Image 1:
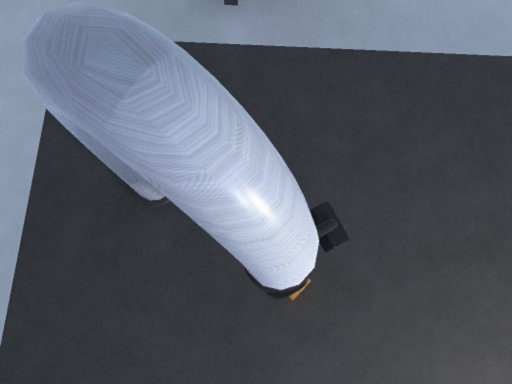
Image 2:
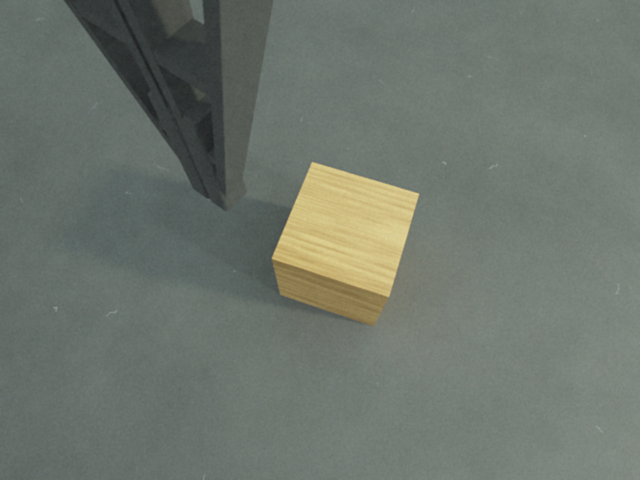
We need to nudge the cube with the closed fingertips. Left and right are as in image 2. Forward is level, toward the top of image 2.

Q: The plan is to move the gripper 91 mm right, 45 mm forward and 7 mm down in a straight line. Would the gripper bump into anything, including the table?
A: No.
